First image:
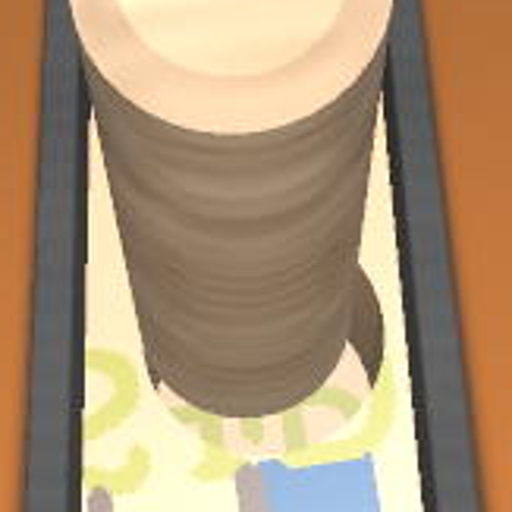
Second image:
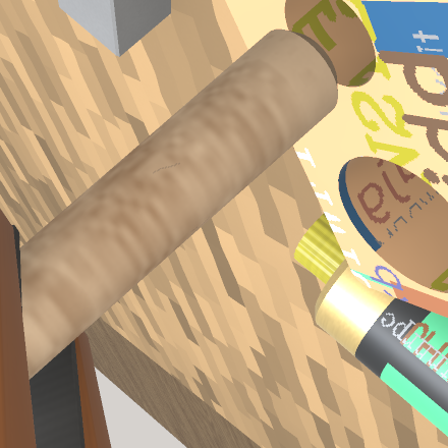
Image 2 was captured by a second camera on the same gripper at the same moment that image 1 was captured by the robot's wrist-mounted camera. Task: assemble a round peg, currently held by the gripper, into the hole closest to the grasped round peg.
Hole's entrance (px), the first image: (263, 335)
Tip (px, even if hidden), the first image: (244, 320)
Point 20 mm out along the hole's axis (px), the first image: (263, 264)
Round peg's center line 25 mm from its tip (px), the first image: (240, 224)
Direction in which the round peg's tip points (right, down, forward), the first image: [-0.02, 0.27, 0.96]
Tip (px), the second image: (309, 63)
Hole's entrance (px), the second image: (328, 37)
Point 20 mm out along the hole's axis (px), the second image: (228, 125)
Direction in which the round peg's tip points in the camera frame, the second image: [0.74, -0.66, 0.11]
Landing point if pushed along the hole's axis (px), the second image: (330, 44)
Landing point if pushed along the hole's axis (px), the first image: (245, 335)
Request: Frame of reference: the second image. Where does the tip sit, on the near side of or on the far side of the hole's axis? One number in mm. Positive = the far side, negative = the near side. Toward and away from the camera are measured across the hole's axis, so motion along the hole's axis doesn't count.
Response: 0.8
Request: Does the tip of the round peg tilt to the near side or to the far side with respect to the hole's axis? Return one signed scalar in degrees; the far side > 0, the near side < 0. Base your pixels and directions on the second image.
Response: 0
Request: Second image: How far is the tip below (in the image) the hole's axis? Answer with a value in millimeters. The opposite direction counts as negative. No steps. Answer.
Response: 1.0
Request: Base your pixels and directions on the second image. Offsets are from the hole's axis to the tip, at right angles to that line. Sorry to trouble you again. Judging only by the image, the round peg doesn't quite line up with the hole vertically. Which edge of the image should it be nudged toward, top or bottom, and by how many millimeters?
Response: Top, 1.0 mm
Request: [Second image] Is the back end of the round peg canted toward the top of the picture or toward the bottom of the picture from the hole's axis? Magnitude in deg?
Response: 0°
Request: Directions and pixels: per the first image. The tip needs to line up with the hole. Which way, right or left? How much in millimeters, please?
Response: Right, 1.3 mm
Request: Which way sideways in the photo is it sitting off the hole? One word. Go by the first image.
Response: left
